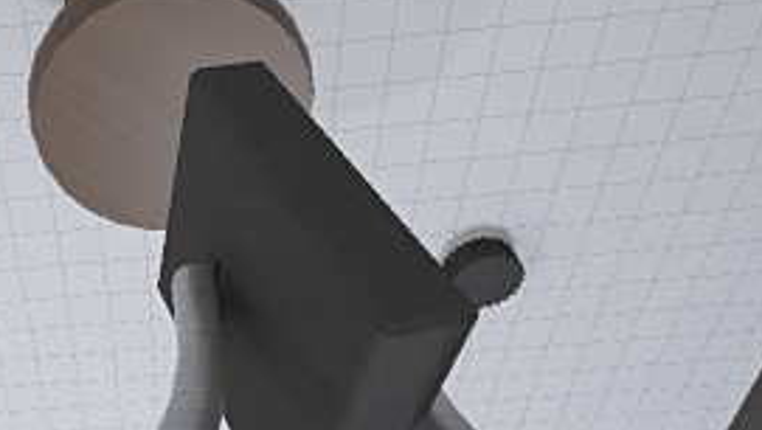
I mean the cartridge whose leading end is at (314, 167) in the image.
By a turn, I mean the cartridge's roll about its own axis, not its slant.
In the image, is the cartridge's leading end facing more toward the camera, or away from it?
Toward

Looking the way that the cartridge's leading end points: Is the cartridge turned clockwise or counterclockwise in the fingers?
Clockwise

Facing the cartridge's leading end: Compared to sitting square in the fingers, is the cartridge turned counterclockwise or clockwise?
Counterclockwise
